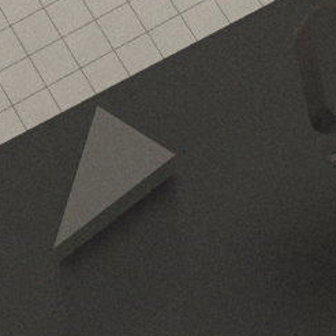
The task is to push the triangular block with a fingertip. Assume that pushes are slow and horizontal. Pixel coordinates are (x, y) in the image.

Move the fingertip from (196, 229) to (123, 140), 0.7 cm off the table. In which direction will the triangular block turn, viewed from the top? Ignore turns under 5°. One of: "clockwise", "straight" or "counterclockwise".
counterclockwise
